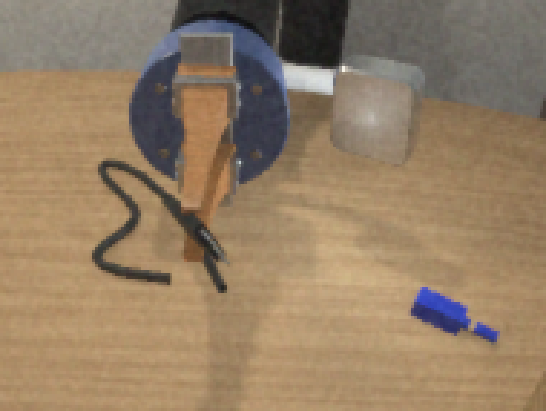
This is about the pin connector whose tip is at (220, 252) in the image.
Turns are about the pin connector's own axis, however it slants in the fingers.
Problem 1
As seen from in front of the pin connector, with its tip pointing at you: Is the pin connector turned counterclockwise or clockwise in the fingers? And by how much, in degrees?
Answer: 30 degrees counterclockwise

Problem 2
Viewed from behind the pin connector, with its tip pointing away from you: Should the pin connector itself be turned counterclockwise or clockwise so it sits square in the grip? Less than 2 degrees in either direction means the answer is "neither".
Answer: counterclockwise

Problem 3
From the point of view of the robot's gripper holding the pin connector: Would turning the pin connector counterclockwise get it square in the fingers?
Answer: yes
